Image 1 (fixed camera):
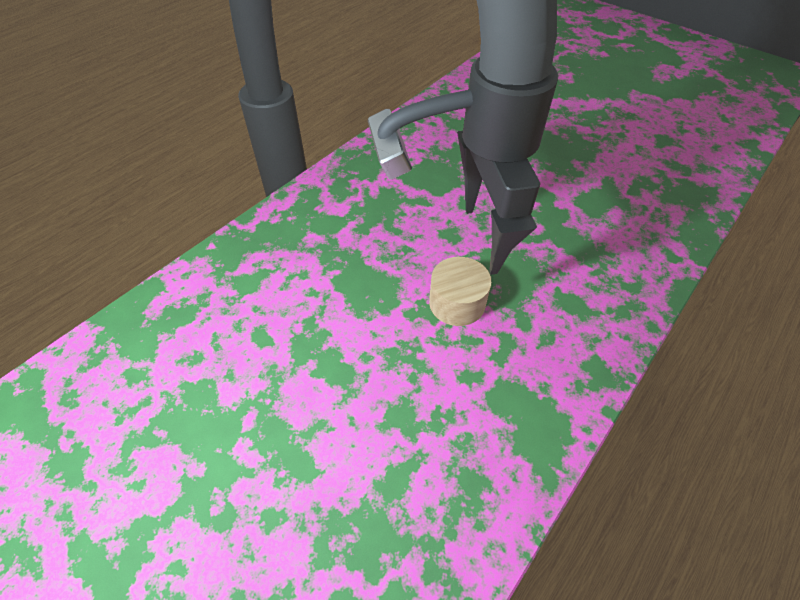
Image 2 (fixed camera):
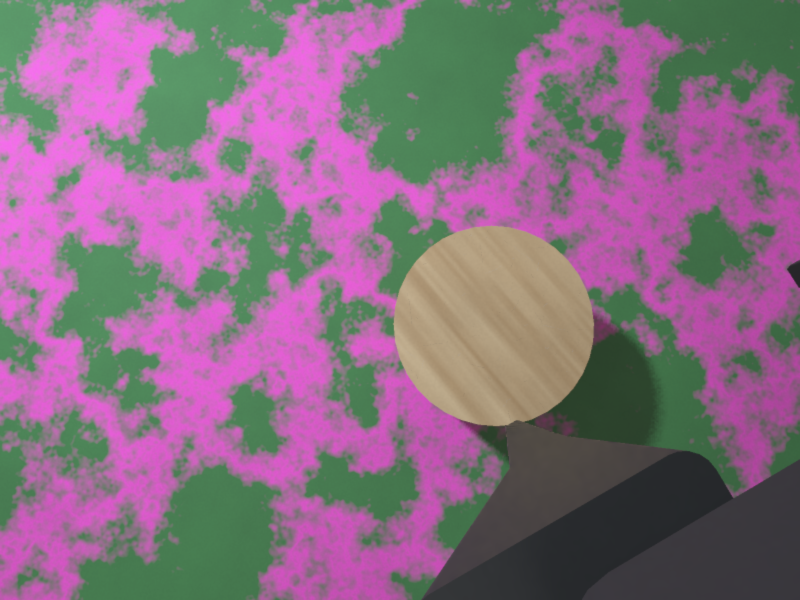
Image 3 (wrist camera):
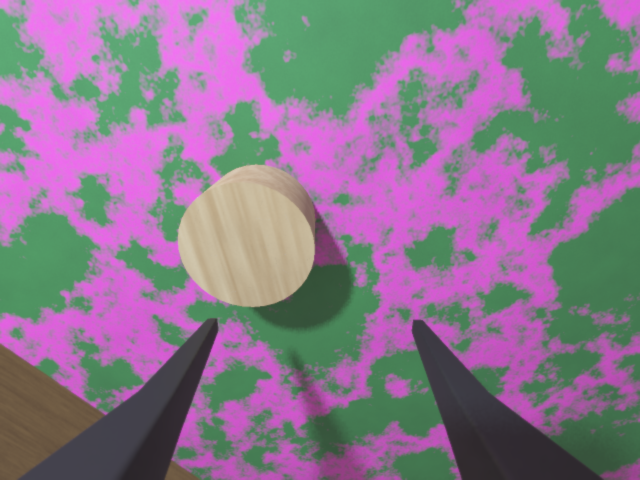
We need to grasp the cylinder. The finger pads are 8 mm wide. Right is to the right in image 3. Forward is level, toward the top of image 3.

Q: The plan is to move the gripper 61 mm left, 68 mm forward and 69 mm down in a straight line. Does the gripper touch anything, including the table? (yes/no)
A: yes
